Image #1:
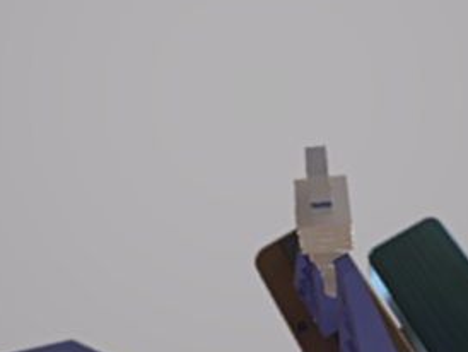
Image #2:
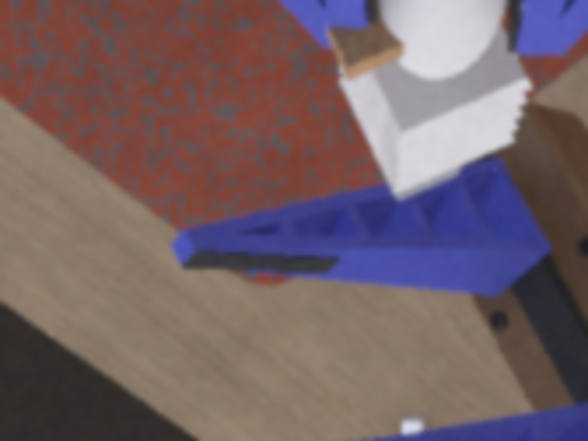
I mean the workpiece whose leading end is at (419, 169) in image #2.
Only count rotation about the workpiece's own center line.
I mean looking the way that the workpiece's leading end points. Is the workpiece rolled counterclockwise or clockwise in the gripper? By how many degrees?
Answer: 27° counterclockwise

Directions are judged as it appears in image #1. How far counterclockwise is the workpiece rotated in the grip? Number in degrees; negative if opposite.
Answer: -27

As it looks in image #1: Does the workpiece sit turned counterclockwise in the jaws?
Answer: No
